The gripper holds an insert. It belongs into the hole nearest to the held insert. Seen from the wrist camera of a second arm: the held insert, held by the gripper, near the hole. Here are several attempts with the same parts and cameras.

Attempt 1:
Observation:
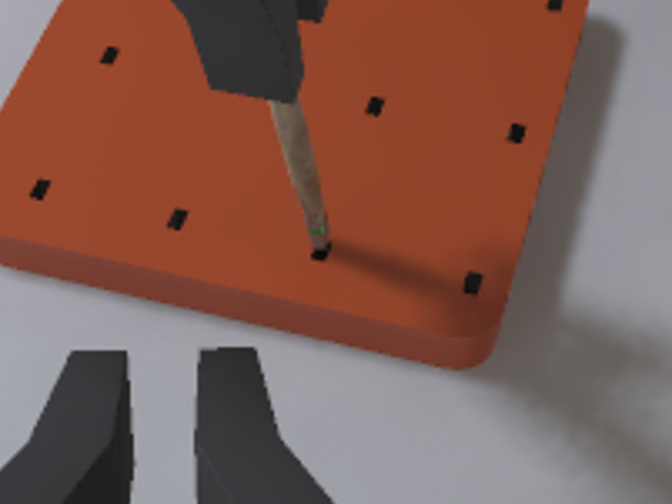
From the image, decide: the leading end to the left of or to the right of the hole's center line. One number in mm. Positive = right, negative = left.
0.1
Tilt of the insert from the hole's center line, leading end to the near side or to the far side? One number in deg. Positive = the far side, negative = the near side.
-3
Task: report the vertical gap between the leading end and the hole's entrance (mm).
1.7 mm

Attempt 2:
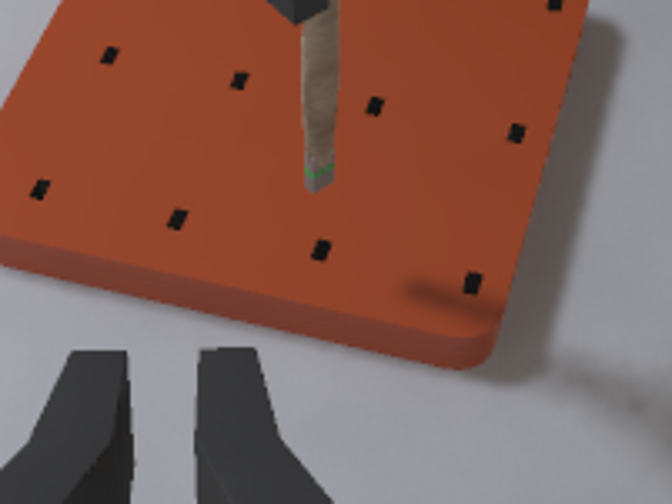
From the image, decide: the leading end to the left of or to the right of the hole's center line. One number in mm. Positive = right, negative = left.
-0.6
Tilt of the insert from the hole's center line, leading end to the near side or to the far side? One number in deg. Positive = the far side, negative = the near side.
0
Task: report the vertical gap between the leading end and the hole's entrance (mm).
20.3 mm

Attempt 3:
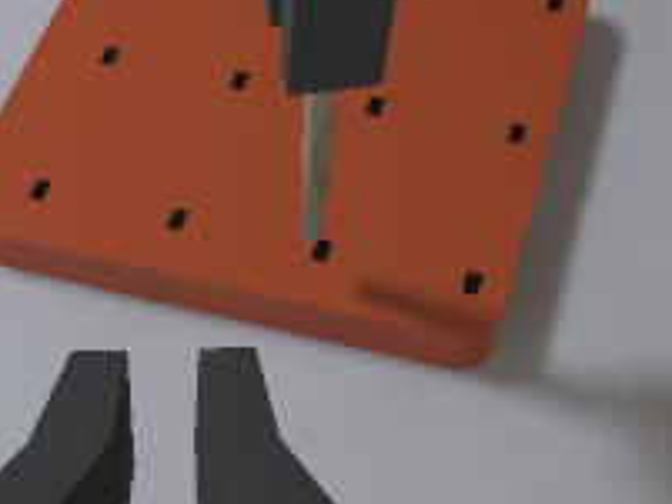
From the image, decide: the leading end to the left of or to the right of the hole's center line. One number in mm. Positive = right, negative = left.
-1.7
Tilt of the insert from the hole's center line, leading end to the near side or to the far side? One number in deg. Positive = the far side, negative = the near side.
0
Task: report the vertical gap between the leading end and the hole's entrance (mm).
11.3 mm
